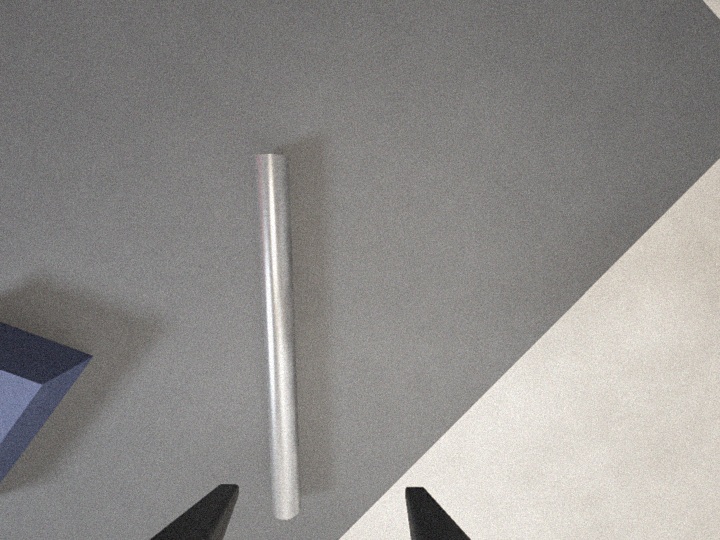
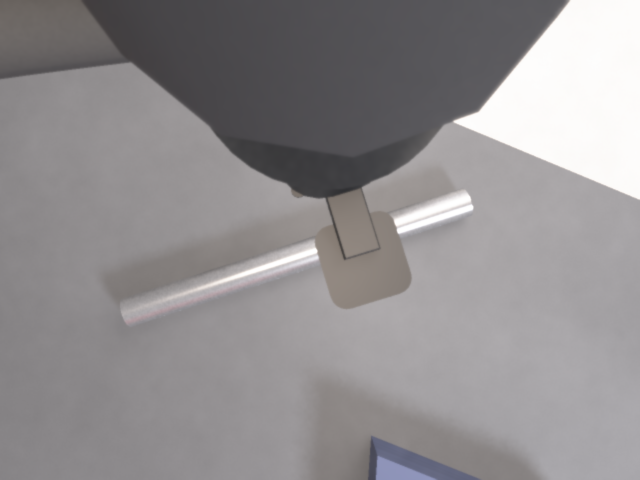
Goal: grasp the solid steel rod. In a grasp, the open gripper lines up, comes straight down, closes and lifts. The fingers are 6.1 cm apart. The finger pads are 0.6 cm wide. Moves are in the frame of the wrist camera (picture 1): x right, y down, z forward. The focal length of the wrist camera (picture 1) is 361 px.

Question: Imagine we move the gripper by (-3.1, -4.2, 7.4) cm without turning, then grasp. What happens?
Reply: It's held firmly, and lifts cleanly.

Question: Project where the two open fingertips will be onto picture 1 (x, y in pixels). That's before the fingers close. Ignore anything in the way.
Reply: (228, 337) and (335, 338)

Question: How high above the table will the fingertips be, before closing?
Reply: 0.5 cm

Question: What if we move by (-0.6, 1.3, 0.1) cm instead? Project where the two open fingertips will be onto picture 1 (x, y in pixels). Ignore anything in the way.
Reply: (222, 524) and (387, 526)

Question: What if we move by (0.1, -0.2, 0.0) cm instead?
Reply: (242, 483) and (408, 485)

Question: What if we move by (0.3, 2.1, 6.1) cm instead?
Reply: (282, 459) and (396, 460)

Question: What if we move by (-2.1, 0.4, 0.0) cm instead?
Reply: (181, 500) and (348, 502)

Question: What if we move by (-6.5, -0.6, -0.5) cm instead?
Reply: (50, 481) and (223, 483)
